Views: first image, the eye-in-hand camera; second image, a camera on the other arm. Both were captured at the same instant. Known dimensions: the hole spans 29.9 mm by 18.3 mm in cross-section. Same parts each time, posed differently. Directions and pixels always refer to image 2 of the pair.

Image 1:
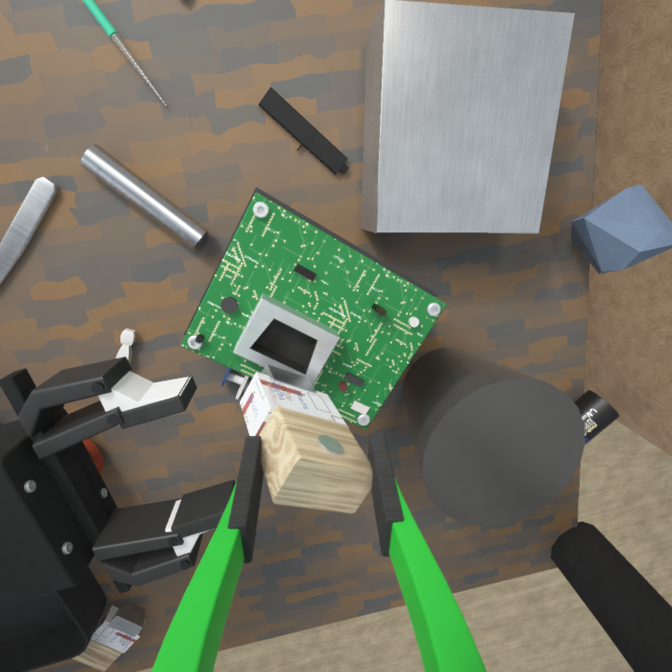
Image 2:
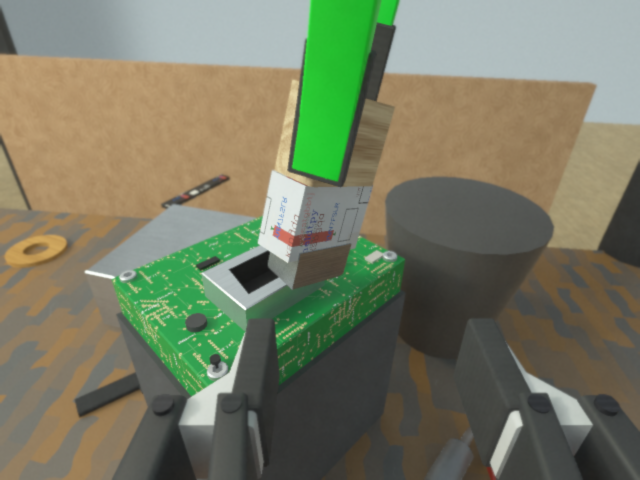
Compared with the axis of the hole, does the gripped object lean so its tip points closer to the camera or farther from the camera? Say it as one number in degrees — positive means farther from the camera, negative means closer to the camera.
-11
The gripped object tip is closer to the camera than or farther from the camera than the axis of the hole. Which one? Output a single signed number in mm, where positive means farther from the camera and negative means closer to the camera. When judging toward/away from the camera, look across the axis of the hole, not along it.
-10.5
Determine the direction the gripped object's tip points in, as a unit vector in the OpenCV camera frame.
[-0.23, 0.91, 0.33]
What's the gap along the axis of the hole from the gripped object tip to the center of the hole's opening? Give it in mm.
4.6 mm

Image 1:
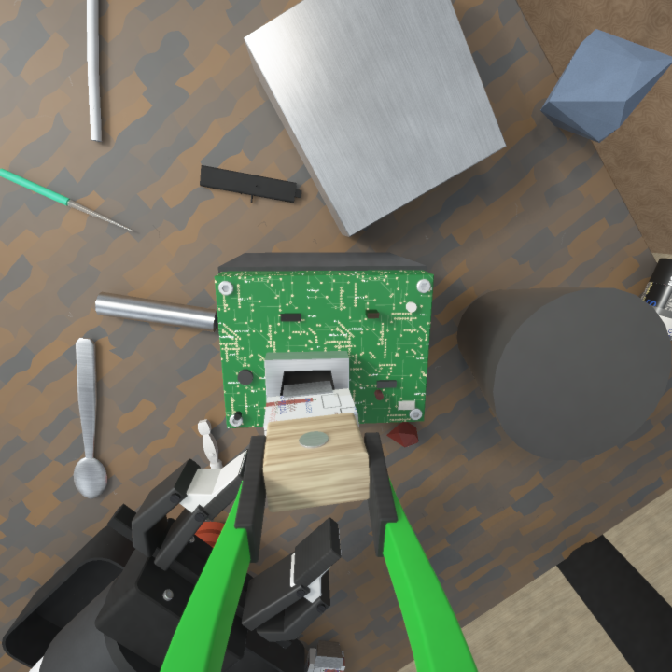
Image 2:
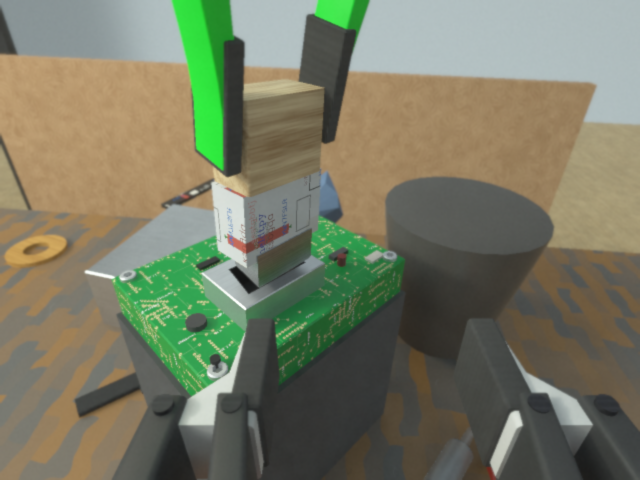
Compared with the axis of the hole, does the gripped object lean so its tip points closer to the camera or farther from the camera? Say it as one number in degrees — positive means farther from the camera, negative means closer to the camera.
-1
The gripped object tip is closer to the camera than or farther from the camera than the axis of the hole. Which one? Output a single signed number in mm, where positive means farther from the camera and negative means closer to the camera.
-3.1
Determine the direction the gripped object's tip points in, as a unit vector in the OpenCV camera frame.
[-0.06, 0.86, 0.51]
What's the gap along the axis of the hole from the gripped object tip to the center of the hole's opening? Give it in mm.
3.9 mm

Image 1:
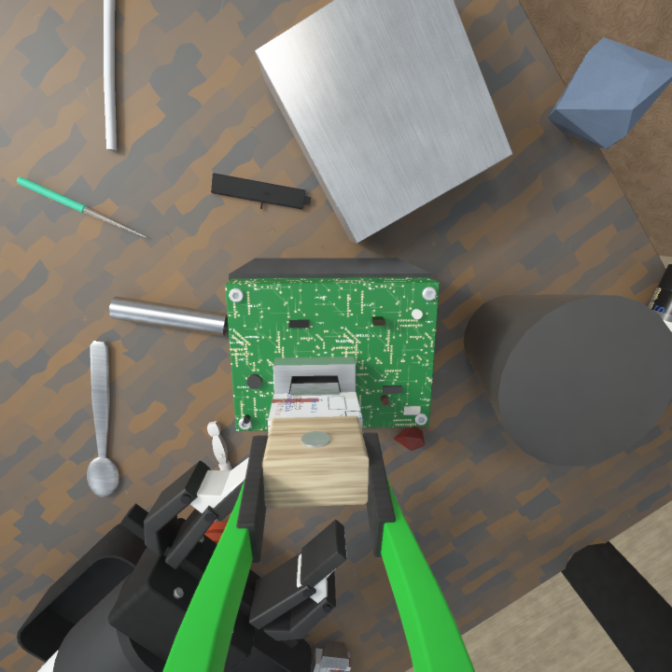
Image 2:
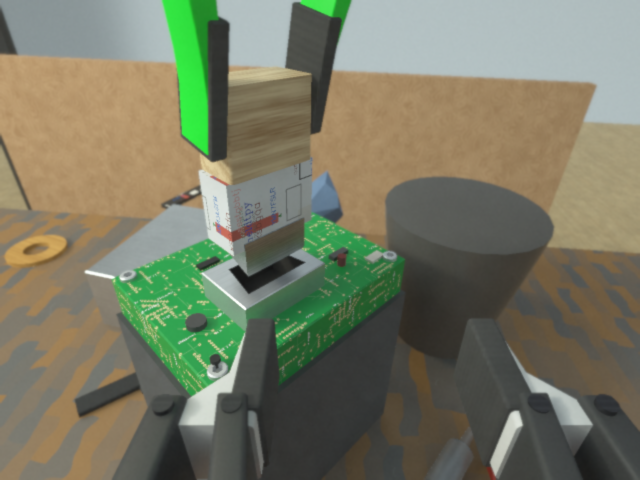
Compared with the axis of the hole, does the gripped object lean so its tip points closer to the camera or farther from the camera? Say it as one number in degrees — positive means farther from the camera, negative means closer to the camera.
0
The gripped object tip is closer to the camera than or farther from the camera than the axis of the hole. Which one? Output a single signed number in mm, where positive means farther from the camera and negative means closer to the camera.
0.0
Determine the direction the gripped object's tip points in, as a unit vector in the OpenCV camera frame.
[-0.03, 0.85, 0.53]
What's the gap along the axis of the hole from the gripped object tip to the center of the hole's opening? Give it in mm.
7.4 mm

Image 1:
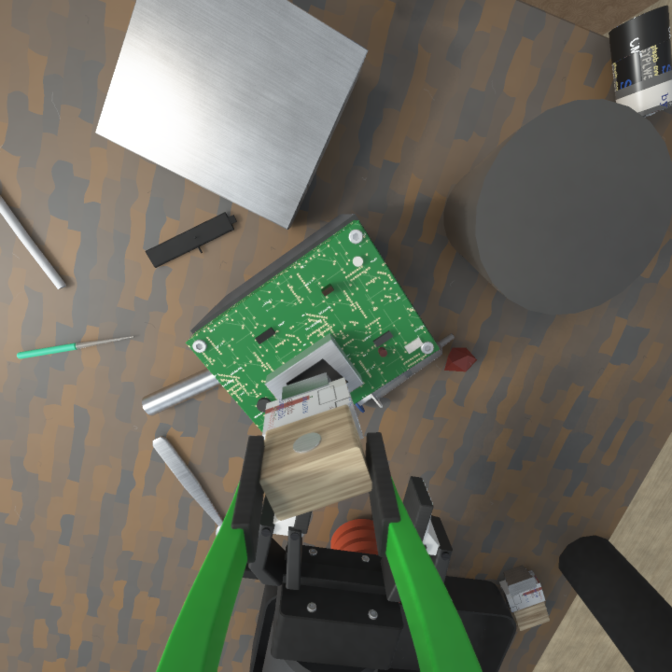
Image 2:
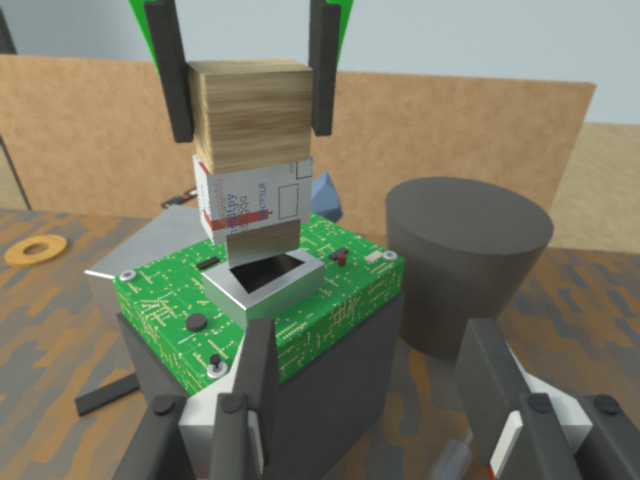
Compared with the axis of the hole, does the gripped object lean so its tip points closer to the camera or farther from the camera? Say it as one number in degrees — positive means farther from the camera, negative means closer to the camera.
2
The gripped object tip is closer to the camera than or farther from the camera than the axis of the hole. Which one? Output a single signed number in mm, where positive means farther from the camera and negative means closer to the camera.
-0.4
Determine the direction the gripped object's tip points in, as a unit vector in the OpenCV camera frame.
[-0.07, 0.83, 0.56]
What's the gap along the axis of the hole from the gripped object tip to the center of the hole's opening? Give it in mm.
10.8 mm
